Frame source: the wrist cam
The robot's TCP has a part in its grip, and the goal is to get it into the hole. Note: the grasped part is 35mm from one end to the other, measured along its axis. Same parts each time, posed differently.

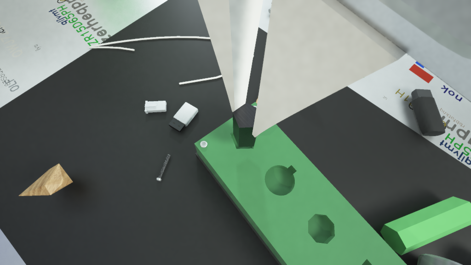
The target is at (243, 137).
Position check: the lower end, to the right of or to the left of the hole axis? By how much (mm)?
Right, 1.2 mm
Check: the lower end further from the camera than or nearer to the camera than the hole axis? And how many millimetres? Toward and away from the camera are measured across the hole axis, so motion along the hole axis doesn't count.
Nearer, 3.6 mm
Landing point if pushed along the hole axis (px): (244, 142)

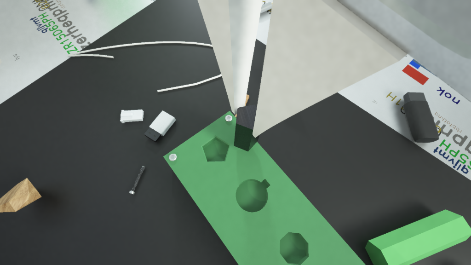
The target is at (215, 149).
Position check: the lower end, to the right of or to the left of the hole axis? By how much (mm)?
Right, 22.8 mm
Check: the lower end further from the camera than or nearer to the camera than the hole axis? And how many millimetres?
Further, 6.0 mm
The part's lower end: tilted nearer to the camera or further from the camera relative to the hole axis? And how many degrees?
Nearer, 4°
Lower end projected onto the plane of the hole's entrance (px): (244, 142)

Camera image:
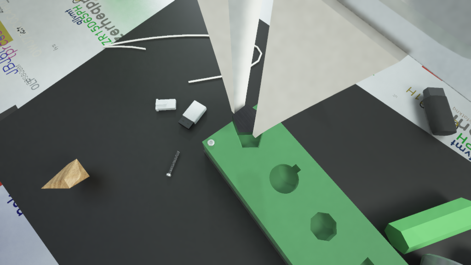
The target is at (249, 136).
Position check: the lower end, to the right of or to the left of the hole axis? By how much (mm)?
Left, 6.1 mm
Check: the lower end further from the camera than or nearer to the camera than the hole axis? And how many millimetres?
Further, 2.7 mm
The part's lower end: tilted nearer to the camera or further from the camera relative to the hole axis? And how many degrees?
Further, 18°
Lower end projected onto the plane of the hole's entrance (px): (243, 132)

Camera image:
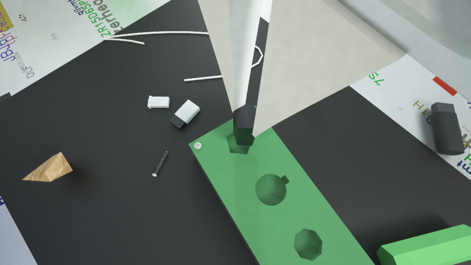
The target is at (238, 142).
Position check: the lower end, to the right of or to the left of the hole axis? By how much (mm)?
Right, 4.2 mm
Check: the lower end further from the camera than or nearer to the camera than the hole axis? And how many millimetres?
Further, 3.1 mm
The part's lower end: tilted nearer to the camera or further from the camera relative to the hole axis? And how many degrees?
0°
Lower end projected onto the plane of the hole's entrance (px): (244, 139)

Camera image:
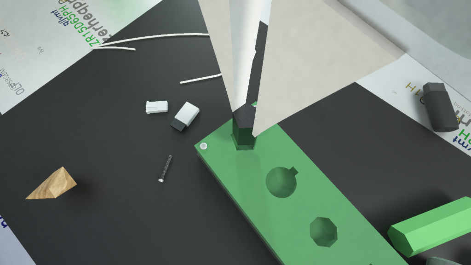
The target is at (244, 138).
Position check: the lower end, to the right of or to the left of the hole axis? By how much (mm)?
0.0 mm
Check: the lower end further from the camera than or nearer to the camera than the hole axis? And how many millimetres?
0.0 mm
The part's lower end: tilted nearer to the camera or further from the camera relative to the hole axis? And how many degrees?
0°
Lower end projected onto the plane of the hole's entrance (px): (244, 138)

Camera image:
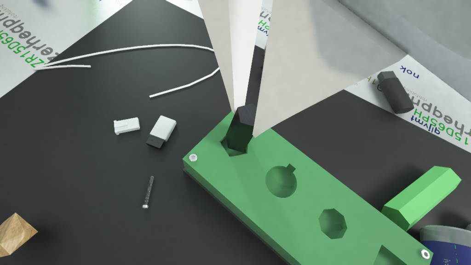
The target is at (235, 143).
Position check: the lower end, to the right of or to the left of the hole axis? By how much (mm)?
Right, 1.0 mm
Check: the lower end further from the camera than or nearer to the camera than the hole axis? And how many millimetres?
Further, 1.7 mm
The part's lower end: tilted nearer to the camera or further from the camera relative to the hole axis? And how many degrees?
Nearer, 8°
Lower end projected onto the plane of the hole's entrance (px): (236, 142)

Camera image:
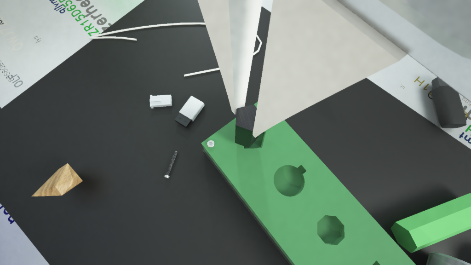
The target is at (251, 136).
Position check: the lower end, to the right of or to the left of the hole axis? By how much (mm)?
Left, 4.9 mm
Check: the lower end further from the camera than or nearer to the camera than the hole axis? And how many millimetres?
Nearer, 2.9 mm
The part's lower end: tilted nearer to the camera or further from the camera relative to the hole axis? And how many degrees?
Nearer, 3°
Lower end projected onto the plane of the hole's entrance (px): (245, 138)

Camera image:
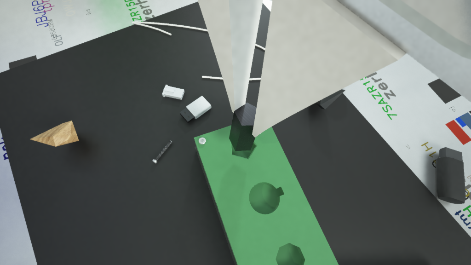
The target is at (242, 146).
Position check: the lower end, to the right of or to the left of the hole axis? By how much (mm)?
Left, 1.8 mm
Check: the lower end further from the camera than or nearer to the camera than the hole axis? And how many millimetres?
Nearer, 1.3 mm
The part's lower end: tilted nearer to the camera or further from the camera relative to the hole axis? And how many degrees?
Nearer, 10°
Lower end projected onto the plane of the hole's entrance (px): (240, 146)
